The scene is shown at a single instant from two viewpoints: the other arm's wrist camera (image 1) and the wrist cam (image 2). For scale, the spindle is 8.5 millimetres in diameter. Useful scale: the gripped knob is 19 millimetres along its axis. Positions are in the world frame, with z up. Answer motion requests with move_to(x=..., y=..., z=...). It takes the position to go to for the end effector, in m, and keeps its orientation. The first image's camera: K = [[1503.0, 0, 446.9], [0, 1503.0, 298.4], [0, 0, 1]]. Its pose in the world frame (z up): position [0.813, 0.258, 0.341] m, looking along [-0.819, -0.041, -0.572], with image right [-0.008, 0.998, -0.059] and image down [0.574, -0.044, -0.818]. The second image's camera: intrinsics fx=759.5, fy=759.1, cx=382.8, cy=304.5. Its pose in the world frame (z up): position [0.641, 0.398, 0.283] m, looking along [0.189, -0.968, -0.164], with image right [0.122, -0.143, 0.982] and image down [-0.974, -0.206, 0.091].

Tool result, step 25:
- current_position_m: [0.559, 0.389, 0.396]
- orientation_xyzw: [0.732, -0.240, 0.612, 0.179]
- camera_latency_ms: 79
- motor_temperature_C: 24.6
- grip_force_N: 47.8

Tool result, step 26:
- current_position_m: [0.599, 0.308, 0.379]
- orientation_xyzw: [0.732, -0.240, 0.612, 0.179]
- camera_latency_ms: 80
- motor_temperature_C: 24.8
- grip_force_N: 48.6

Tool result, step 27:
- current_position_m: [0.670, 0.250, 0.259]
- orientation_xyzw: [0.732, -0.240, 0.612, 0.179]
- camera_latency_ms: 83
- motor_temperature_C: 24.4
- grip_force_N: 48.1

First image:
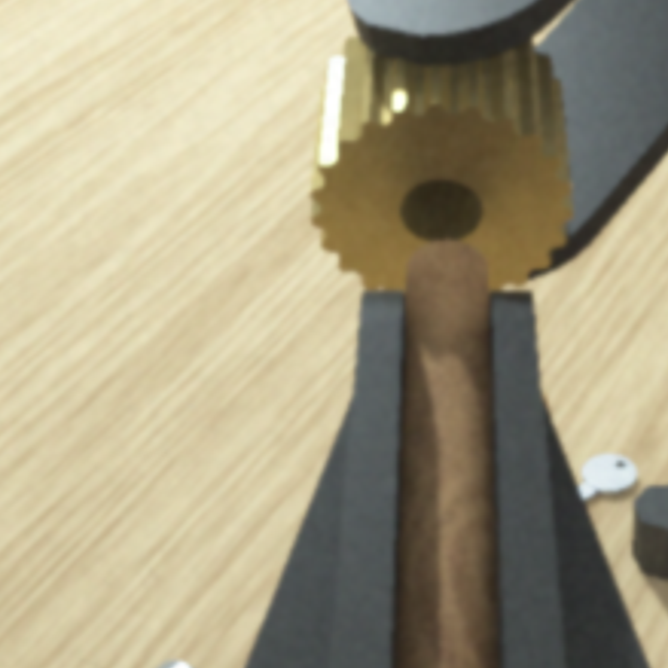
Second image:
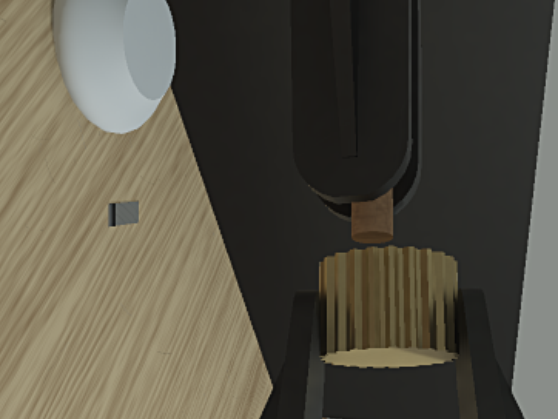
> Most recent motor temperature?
24.4 C
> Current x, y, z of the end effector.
[0.670, 0.250, 0.259]
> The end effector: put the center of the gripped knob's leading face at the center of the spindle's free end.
move_to(x=0.675, y=0.250, z=0.255)
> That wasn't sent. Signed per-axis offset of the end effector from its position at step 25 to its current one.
[0.111, -0.139, -0.137]
